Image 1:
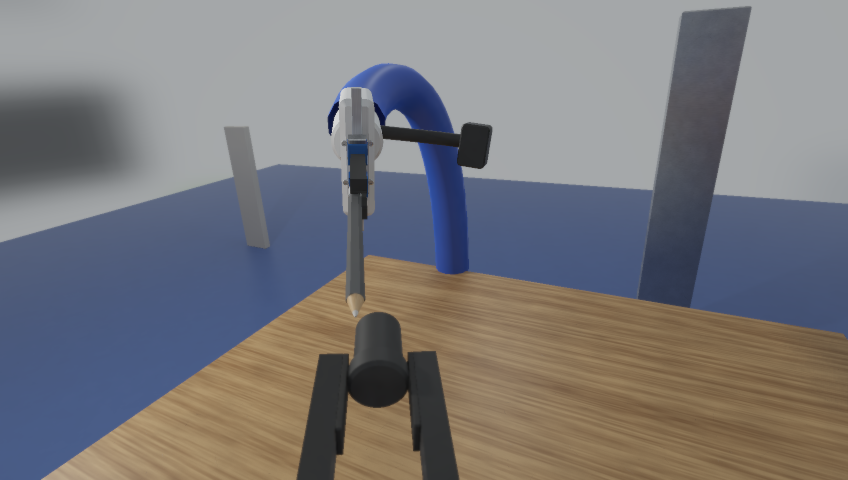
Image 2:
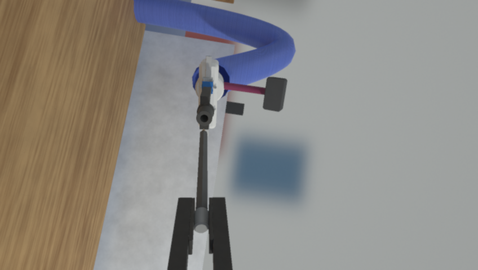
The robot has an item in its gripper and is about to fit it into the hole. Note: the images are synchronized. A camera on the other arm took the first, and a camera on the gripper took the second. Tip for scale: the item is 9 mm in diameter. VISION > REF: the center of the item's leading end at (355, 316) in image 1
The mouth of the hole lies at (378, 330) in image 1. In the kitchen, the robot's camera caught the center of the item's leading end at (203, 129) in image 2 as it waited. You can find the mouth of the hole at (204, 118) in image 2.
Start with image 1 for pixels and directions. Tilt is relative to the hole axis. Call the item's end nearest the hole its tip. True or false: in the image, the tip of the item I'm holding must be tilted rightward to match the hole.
False
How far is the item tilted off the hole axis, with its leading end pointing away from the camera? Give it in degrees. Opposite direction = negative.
3
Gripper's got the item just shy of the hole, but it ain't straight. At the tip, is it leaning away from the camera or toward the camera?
Away
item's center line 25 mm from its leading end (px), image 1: (355, 284)
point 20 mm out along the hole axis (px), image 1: (378, 303)
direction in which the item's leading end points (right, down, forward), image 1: [0.13, 0.47, -0.87]
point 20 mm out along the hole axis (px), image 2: (203, 124)
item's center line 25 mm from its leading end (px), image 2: (203, 139)
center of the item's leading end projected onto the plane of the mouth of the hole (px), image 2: (204, 126)
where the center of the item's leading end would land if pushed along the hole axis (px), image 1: (354, 330)
